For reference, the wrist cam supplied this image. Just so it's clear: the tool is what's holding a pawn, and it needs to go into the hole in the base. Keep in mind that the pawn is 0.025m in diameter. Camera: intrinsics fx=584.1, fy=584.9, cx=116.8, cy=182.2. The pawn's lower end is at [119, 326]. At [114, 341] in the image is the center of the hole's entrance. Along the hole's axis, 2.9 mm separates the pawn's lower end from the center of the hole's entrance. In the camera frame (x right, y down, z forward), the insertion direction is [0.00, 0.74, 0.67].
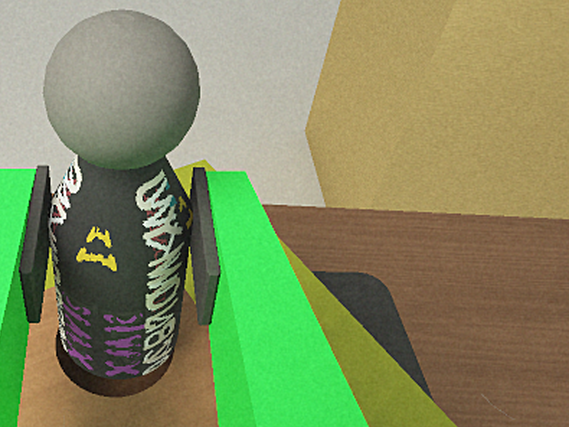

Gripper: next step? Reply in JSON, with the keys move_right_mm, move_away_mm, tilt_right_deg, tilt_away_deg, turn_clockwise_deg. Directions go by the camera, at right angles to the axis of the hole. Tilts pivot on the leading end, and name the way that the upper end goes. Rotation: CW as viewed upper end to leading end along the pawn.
{"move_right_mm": -0.9, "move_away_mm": -1.8, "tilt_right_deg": 0, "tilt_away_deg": 0, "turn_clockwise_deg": 0}
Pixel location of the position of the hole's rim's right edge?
[174, 341]
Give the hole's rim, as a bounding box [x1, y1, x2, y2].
[55, 292, 174, 397]
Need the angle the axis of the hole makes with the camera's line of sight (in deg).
33 degrees
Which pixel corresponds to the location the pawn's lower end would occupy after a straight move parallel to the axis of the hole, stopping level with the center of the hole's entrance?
[119, 333]
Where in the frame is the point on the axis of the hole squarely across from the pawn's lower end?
[114, 333]
